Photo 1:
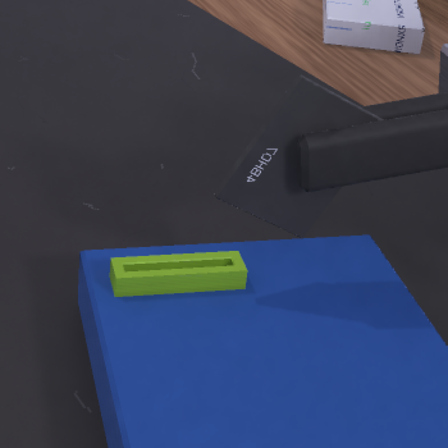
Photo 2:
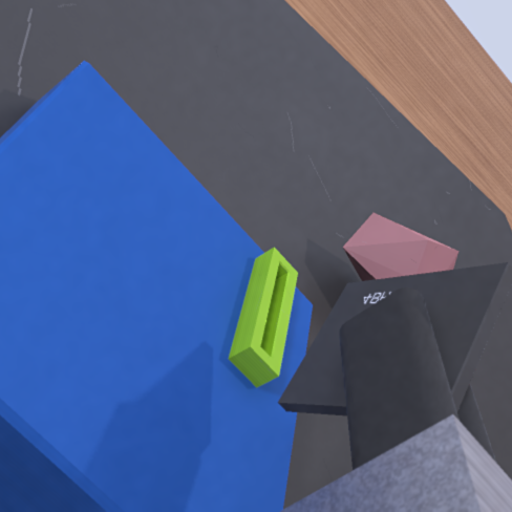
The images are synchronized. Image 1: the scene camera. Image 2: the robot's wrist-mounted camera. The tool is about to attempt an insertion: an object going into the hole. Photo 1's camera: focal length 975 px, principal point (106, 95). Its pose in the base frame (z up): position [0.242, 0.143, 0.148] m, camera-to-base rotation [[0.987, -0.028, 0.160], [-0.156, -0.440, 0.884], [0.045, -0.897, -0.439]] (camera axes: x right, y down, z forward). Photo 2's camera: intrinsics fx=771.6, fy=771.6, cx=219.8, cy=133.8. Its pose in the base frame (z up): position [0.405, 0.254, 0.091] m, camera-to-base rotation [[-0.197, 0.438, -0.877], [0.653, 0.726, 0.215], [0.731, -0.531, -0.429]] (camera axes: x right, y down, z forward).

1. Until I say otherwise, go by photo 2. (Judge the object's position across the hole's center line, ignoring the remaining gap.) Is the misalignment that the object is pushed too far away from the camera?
No
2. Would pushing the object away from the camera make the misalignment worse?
No
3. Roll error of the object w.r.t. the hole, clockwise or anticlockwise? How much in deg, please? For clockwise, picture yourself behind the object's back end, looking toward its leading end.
0 deg
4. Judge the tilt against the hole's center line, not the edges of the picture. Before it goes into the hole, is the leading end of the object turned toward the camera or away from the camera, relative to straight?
away
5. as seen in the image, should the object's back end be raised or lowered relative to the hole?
it should be raised.
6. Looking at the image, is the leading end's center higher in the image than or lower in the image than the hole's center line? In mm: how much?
9 mm lower
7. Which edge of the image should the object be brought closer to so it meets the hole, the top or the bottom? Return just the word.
top
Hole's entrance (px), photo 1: (178, 264)
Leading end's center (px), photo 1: (258, 216)
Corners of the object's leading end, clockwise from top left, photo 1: (213, 193), (299, 233), (302, 238), (216, 198)
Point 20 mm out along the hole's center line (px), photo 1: (186, 186)
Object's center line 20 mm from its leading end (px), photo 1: (311, 144)
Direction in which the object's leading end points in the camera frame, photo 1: [-0.52, 0.80, 0.30]
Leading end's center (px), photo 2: (317, 344)
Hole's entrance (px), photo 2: (276, 306)
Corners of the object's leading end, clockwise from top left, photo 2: (346, 283), (354, 291), (285, 411), (276, 402)
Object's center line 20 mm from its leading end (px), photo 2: (411, 340)
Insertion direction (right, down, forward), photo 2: [-0.73, 0.53, 0.43]
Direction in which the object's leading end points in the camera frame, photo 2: [-0.55, 0.24, 0.80]
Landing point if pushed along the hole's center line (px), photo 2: (263, 372)
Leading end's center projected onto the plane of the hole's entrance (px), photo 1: (253, 259)
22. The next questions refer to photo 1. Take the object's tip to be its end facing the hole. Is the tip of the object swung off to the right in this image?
No.
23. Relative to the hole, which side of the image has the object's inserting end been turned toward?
Left
